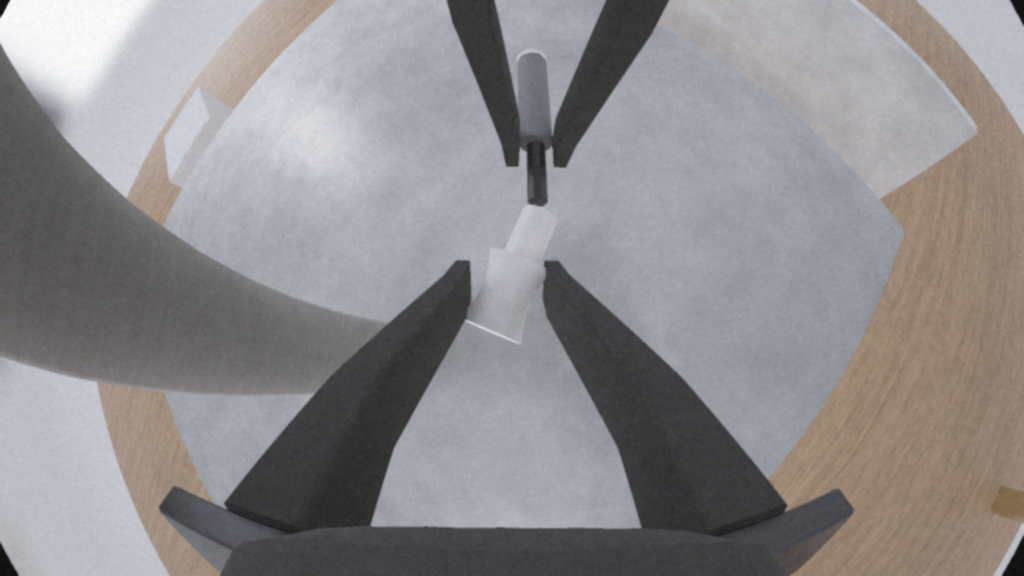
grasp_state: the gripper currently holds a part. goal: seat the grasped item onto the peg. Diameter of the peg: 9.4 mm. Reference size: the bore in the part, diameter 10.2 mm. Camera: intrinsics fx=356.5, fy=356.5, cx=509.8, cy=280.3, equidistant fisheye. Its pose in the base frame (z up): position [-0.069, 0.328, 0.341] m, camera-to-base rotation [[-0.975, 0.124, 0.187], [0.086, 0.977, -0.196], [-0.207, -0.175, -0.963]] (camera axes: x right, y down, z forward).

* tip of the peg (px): (537, 204)
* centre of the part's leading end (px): (540, 214)
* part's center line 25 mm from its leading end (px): (517, 268)
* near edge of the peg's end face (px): (537, 200)
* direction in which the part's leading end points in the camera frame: [0.39, -0.90, 0.20]
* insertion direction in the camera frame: [0.00, -0.97, 0.23]
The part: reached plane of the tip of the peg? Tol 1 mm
no
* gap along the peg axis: 9.9 mm
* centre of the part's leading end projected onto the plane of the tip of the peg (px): (539, 193)
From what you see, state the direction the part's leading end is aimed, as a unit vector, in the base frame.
[-0.45, -0.88, -0.12]
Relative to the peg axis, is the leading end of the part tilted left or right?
right
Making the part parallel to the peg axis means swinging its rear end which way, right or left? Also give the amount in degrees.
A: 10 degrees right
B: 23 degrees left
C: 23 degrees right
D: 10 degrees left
C
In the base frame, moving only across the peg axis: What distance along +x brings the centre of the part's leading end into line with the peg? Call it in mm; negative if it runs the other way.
2.3
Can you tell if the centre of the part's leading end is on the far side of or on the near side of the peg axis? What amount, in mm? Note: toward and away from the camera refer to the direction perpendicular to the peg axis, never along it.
10.6 mm to the near side
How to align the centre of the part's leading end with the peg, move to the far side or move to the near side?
far side
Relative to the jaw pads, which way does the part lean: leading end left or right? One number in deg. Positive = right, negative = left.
23
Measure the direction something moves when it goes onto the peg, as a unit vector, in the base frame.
[-0.08, -1.00, -0.05]
